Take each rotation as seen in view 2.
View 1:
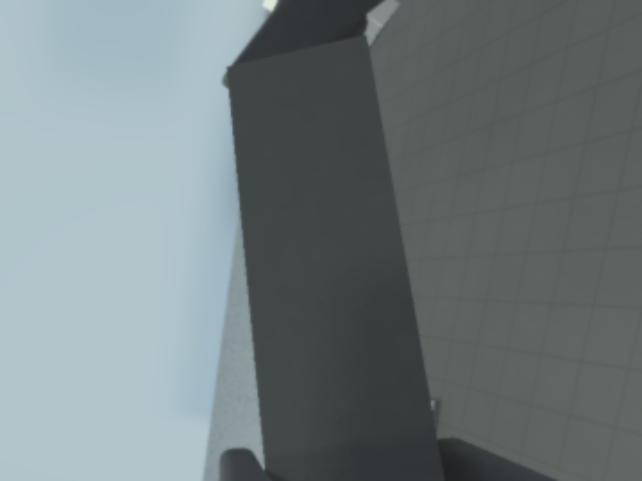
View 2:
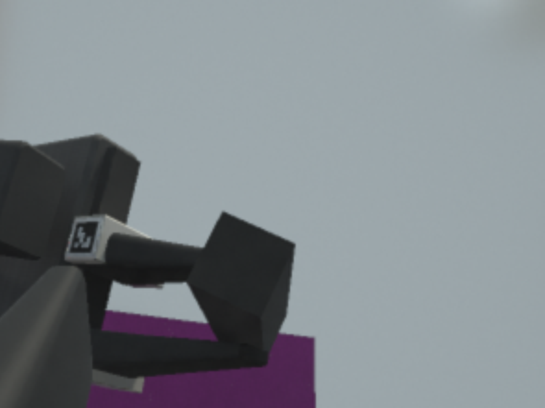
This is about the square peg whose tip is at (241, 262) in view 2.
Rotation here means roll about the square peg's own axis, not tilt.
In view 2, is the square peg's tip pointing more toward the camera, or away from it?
Toward

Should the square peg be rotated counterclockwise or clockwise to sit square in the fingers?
Counterclockwise

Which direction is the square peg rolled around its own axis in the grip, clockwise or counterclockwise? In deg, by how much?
Clockwise, 17°
